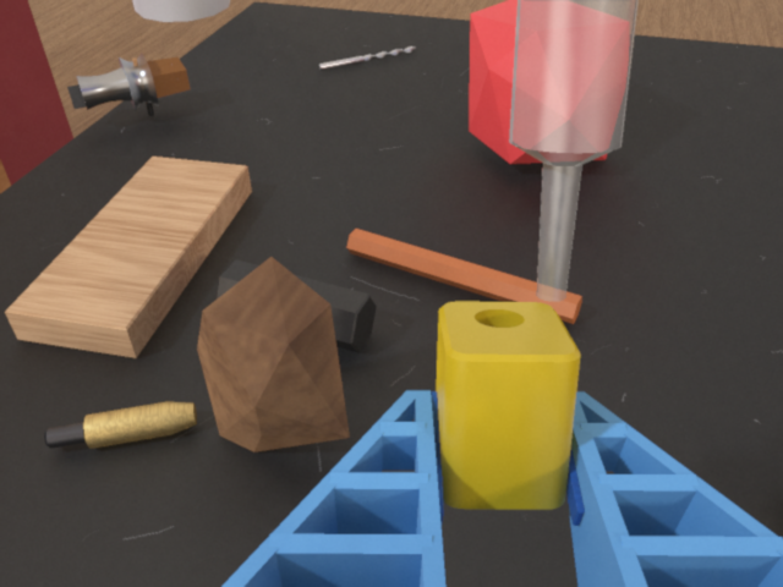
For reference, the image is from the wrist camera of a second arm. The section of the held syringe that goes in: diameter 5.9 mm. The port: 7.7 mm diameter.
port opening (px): (499, 318)
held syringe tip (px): (551, 296)
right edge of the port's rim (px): (524, 320)
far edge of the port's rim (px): (500, 309)
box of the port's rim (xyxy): [474, 309, 524, 327]
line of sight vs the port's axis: 68°
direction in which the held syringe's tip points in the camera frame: [0.00, 0.93, 0.37]
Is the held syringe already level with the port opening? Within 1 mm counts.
yes
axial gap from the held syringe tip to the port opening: 0.7 mm
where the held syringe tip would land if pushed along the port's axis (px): (550, 300)
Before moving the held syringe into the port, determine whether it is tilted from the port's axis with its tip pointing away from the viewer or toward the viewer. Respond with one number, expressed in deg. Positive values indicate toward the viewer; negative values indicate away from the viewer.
-1
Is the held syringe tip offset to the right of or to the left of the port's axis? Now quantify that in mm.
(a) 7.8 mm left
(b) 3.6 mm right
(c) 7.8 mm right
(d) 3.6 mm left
c
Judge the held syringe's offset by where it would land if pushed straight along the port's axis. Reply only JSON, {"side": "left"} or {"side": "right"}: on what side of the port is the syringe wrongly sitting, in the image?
{"side": "right"}
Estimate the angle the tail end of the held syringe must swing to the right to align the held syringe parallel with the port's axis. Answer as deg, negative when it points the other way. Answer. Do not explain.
0
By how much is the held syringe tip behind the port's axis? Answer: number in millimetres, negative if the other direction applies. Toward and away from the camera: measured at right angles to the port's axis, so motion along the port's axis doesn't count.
9.7
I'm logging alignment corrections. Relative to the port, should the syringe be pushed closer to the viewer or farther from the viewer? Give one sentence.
It should be pushed closer to the viewer.
